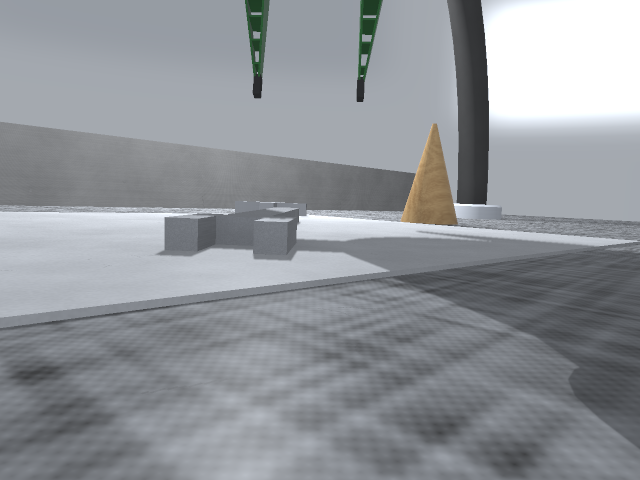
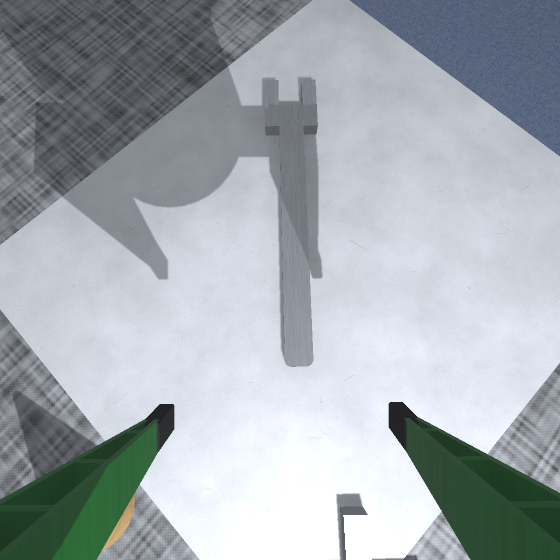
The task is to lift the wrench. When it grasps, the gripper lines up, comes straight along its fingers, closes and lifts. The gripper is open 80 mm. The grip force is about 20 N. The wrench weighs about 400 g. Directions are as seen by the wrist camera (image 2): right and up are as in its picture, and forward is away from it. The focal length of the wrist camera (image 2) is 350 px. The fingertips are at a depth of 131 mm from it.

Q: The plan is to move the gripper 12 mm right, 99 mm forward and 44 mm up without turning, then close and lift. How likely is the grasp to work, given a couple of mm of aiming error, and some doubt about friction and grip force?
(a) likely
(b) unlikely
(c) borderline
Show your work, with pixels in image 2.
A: Open fingertips: [237, 290] and [359, 289]
Their height above the table: 17 mm
Way in: clear.
Between the pads: nothing. They close 5 mm short of it.
Answer: b

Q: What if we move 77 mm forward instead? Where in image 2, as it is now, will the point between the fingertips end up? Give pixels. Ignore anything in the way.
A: [280, 365]

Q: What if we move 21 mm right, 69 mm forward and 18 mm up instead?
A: [317, 338]

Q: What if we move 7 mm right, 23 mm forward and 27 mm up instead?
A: [296, 333]
